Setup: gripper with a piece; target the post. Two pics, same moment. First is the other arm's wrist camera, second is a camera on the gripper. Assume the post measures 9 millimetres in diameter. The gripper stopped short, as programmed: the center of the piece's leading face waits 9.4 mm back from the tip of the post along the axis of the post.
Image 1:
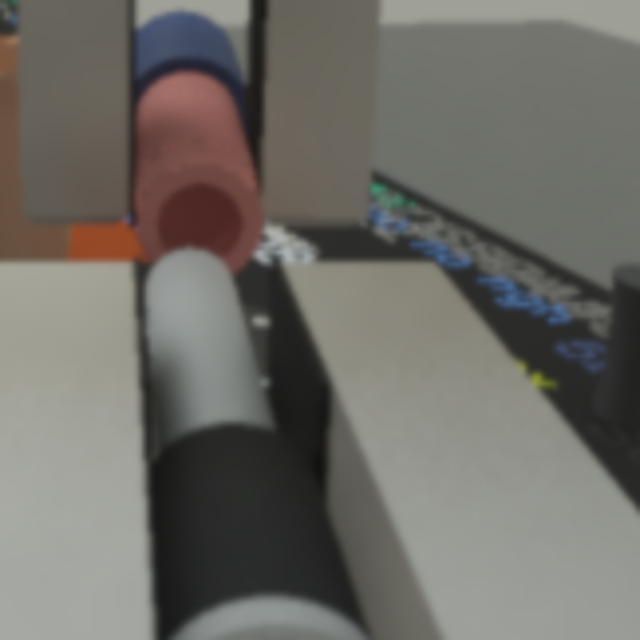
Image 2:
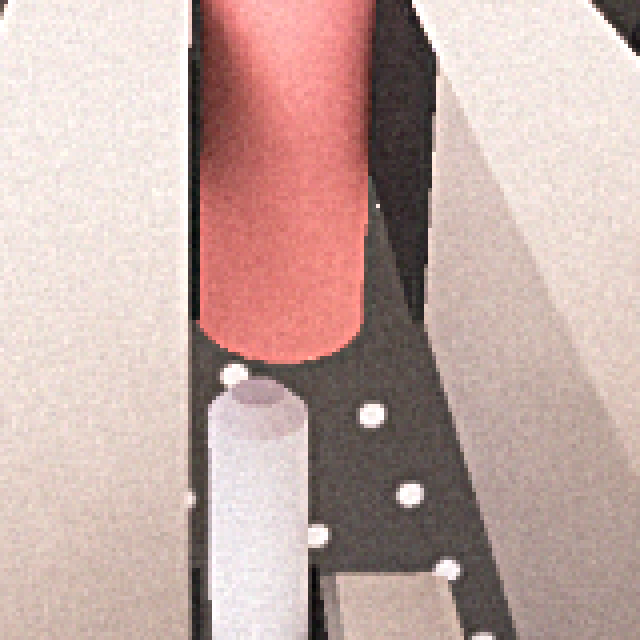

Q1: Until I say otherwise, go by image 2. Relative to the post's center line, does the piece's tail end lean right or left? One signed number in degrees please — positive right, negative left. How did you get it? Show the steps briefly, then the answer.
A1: Leading end at (278, 317)
20 mm back along its center line: (284, 100)
If it were straight, that would be at (277, 95)
The difference has a component of 6.1 px right
At about 12.01 px/mm, that's 6.1 / 12.01 = 0.5 mm
Its tail end leans asin(0.5 / 20) = 1° that way, so its leading end points left
Final answer: 1

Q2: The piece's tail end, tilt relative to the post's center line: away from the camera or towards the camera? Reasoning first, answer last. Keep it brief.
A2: If it were straight, the piece would be seen about 63° from end-on
It's seen about 59° from end-on
Its tail end leans 63 - 59 = 4° towards the camera, so its leading end points away from the camera
Final answer: towards

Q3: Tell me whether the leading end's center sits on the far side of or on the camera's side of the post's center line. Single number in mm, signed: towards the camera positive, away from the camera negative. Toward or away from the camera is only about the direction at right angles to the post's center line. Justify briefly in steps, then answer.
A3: Image 2: leading end at (278, 317), post at (258, 392)
Image 1: leading end at (199, 224), post at (188, 285)
Let g be the gap along the axis, d the offset away from image 2's camera, and s the offset to the right in image 2
s ≈ 1.9 mm
In image 2 it looks 6.1 mm out along the axis: 0.87 g + 0.5 d = 6.1
In image 1 it looks 6.3 mm out along the axis: 0.3 g - 0.95 d - 0.13 s = 6.3
Solving: g = 9.3 mm, d = -4.0 mm
Final answer: 4.0
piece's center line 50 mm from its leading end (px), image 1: (186, 116)
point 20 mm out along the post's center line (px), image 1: (179, 236)
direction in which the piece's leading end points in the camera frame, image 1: [-0.02, 0.31, -0.95]
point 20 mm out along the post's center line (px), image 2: (256, 182)
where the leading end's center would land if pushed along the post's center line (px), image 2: (279, 416)
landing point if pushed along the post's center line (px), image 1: (205, 247)
